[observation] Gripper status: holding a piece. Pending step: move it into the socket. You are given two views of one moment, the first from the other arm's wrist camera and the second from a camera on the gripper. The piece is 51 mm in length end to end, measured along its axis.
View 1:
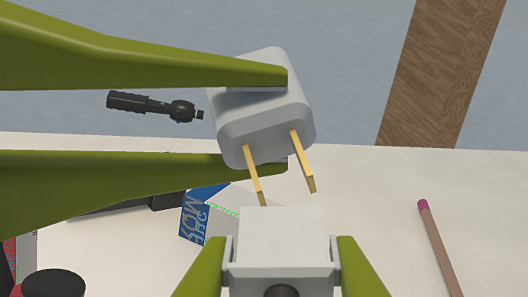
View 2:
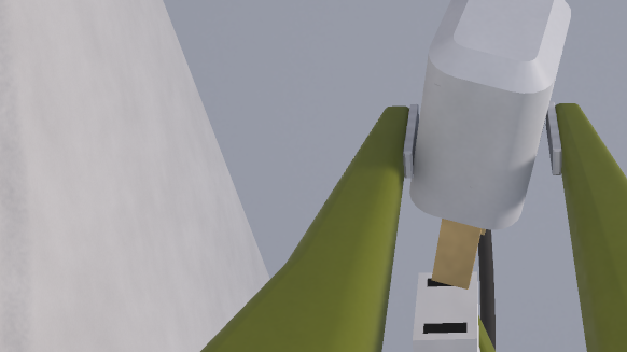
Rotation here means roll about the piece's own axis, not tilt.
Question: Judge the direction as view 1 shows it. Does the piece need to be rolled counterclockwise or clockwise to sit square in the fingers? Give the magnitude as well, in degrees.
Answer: Clockwise, 13°
